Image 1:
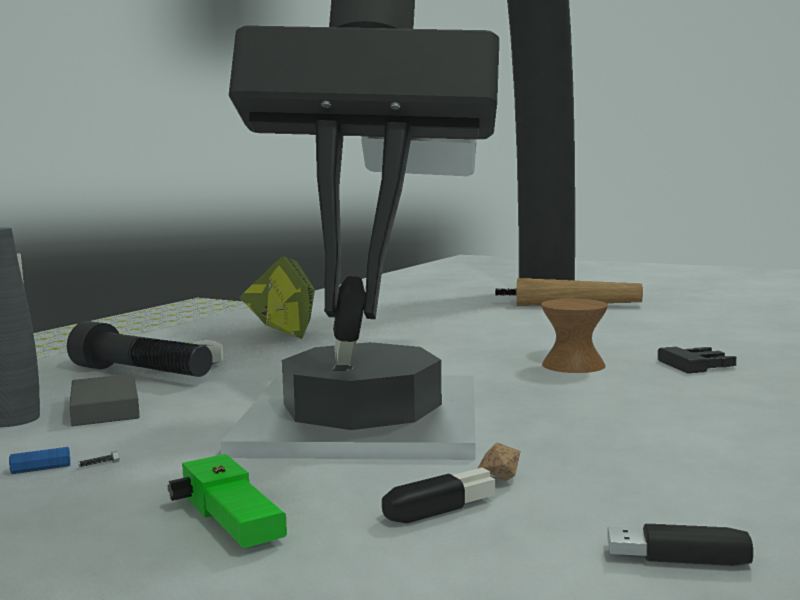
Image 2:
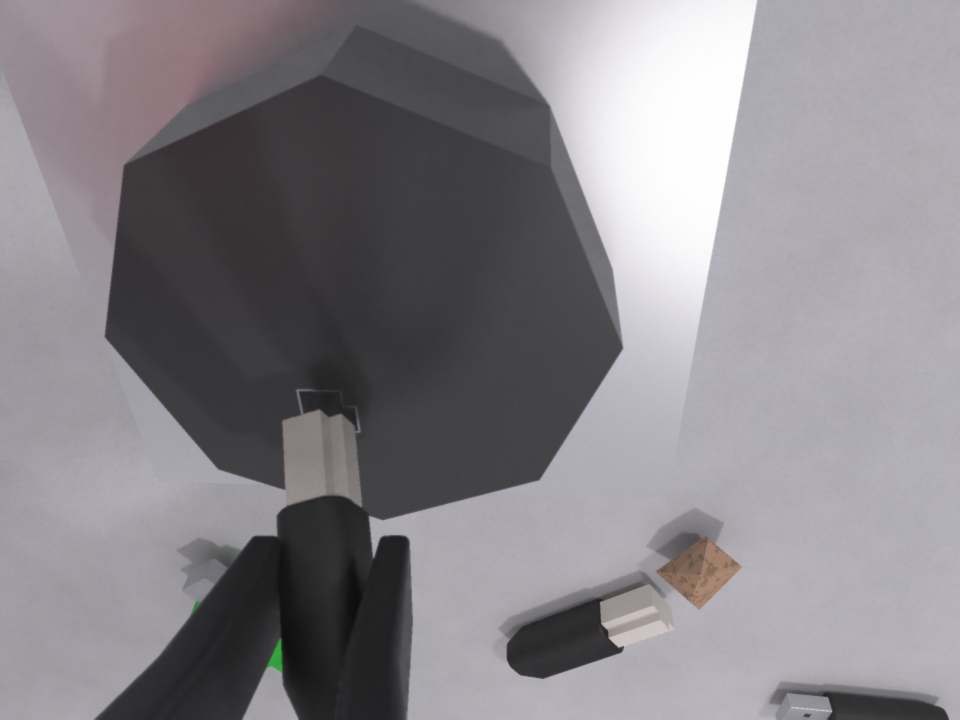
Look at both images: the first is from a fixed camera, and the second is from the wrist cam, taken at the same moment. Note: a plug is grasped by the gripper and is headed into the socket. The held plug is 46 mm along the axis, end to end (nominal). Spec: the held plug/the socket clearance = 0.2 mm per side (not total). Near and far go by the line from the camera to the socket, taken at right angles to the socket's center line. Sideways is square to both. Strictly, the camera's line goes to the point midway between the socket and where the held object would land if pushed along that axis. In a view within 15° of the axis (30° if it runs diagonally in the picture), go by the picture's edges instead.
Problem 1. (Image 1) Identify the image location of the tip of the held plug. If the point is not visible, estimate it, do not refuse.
(341, 358)

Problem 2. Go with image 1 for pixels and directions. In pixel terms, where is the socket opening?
(341, 367)

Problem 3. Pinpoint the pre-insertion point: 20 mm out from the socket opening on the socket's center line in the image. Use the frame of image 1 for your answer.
(339, 328)

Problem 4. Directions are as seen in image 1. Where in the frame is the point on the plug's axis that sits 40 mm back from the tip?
(352, 291)

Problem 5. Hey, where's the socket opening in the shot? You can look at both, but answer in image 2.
(324, 418)

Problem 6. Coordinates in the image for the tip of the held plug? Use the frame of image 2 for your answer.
(317, 427)

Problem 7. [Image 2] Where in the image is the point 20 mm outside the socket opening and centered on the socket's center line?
(294, 505)

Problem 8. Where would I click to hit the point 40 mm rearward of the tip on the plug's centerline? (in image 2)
(334, 681)

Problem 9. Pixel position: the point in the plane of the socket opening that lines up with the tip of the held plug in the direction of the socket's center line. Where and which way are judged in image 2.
(323, 410)

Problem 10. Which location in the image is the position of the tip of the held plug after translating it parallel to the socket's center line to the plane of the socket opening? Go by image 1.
(342, 366)

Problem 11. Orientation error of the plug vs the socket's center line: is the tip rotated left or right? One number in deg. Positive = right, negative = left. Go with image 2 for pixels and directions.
-20

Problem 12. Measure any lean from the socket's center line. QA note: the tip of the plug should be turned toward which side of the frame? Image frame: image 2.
Right

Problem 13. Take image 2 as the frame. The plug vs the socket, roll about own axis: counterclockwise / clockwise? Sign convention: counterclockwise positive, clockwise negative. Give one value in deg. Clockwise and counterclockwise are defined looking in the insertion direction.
16

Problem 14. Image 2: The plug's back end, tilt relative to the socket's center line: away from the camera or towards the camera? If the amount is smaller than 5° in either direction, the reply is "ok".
away

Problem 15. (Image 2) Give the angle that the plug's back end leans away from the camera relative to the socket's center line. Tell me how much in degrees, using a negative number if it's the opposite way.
16

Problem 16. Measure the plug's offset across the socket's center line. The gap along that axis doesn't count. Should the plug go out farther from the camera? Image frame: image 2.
Yes

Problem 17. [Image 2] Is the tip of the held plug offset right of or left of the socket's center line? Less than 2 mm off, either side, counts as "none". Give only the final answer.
none

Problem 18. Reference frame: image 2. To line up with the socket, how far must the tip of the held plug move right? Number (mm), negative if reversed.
0.5

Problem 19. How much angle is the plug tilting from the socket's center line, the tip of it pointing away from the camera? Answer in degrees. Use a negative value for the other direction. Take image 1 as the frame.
24
